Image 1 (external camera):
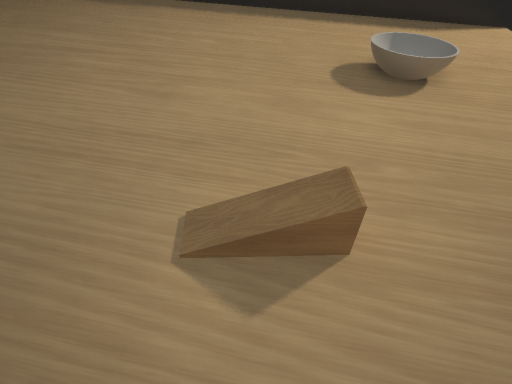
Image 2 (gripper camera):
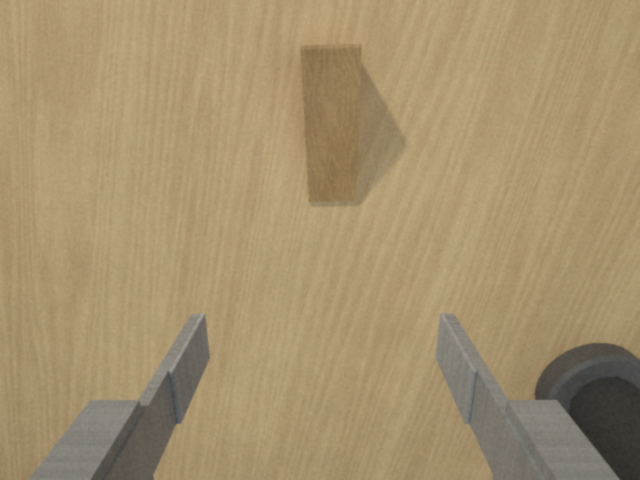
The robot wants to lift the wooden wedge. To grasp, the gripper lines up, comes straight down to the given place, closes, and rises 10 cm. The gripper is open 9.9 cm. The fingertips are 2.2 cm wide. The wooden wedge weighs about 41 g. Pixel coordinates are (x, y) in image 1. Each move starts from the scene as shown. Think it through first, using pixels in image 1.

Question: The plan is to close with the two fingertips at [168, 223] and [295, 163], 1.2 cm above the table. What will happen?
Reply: Way in: clear.
The fingers overlap it by 0.5 cm from their tips.
They meet a corner or a slope.
That's too steep for friction to hold.
Answer: It slips out of the fingers as they lift.

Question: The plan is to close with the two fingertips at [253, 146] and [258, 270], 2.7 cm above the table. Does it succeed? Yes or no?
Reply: Way in: clear.
Between the pads: nothing. They close 0.4 cm short of it.
Answer: No

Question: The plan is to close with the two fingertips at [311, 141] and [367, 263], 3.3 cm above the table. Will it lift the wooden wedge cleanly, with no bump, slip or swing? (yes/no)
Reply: Way in: clear.
The fingers overlap it by 0.5 cm from their tips.
Width at the pads: 3.3 cm
Once gripped, the pads press on it head-on.
Weight: about 41 g
Center of mass: [288, 218], 2.8 cm horizontally from the middle of where it's gripped
The pads can hold that.
Answer: yes
